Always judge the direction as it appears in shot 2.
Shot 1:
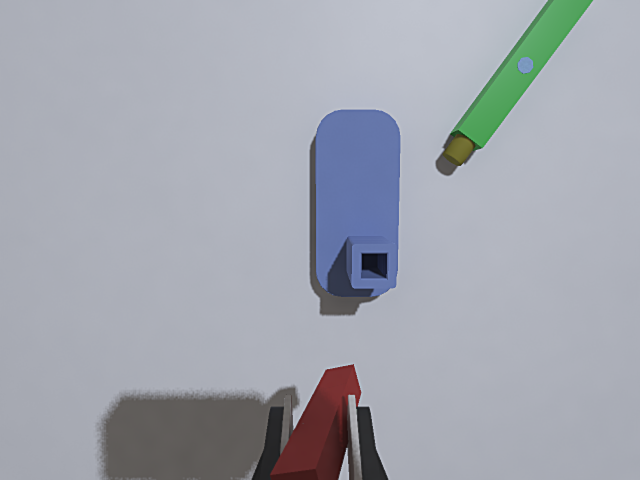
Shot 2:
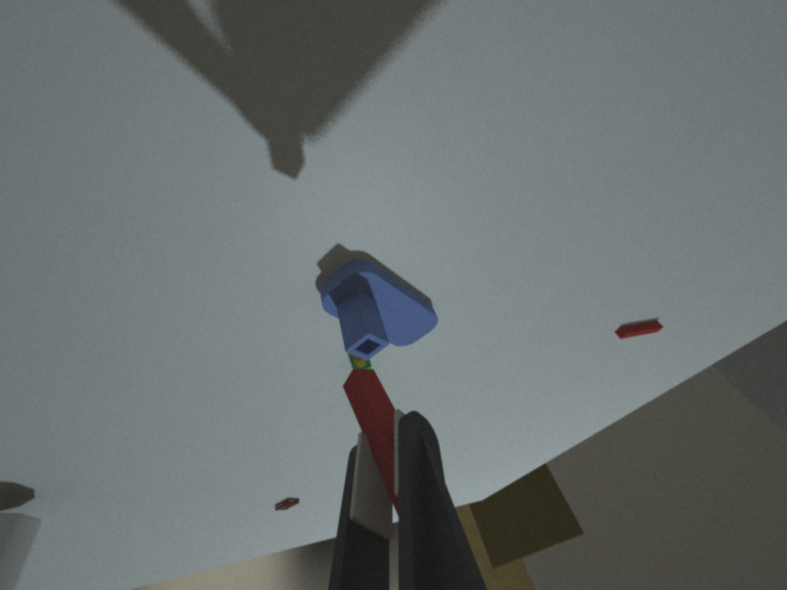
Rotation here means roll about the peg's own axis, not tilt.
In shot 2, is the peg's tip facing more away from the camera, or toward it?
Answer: away

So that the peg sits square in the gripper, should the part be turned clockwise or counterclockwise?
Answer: clockwise

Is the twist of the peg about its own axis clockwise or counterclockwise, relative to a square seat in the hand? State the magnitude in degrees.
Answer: counterclockwise, 16 degrees
